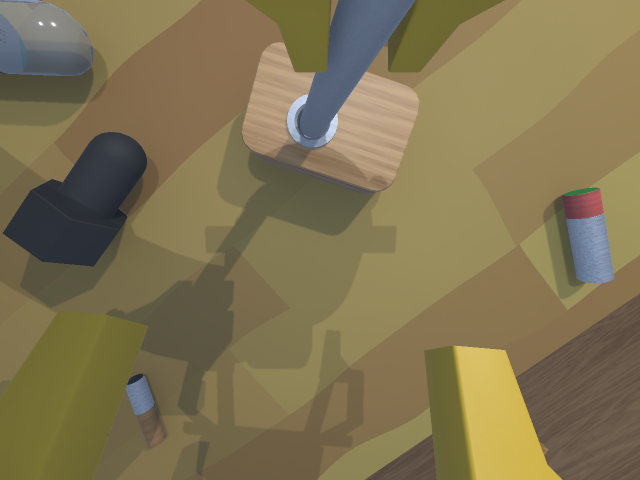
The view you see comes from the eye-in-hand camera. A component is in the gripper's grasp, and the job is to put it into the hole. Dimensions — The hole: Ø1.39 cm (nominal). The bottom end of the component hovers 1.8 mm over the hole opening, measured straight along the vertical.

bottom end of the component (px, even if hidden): x=312, y=125
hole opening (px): x=312, y=121
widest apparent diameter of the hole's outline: 33 px
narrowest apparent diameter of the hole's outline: 31 px
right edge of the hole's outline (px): x=328, y=120
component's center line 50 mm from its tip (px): x=342, y=63
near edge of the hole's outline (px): x=313, y=137
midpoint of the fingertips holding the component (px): x=357, y=48
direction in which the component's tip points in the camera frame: [-0.16, -0.15, 0.98]
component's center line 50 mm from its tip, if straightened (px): x=309, y=61
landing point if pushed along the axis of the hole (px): x=312, y=126
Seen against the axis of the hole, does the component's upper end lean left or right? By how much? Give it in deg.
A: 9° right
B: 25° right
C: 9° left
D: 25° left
A
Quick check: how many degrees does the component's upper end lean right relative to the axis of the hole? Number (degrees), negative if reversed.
+9
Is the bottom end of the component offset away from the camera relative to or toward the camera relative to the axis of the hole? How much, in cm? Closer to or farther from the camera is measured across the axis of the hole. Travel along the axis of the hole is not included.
toward, 0.2 cm
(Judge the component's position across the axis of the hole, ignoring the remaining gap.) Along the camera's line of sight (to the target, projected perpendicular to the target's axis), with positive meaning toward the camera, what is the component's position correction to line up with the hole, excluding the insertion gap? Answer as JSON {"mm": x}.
{"mm": -2}
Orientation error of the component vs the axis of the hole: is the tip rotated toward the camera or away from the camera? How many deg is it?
0°
